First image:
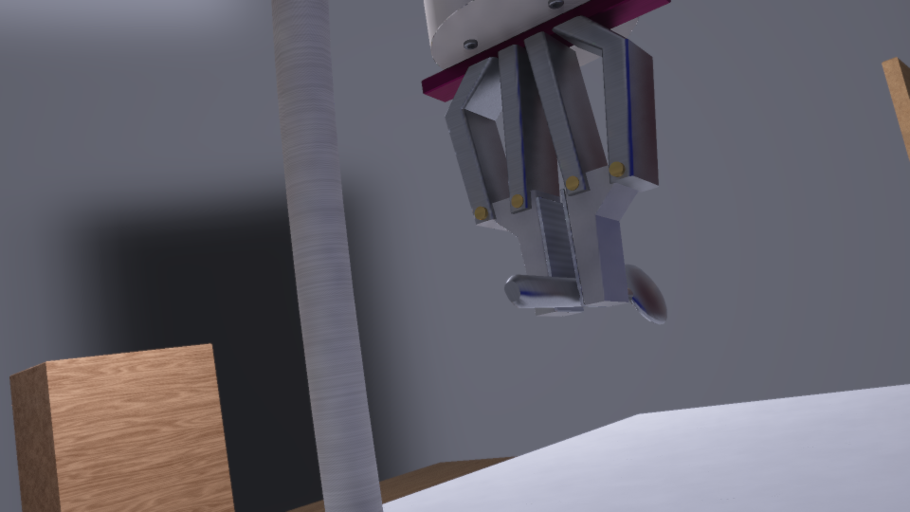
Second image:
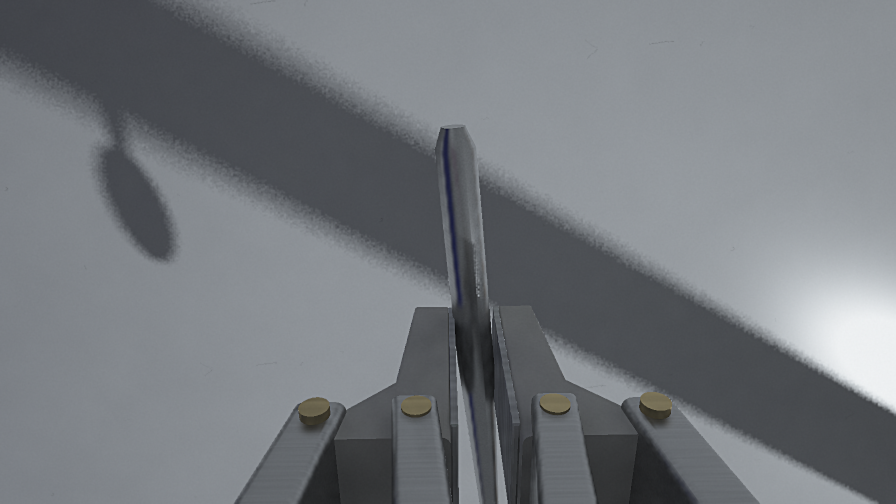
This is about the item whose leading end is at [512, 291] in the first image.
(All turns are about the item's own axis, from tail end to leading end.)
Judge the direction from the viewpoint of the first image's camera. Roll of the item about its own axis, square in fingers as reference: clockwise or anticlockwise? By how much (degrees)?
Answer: 17.0° anticlockwise
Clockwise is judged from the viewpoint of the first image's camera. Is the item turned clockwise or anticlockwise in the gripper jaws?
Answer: anticlockwise
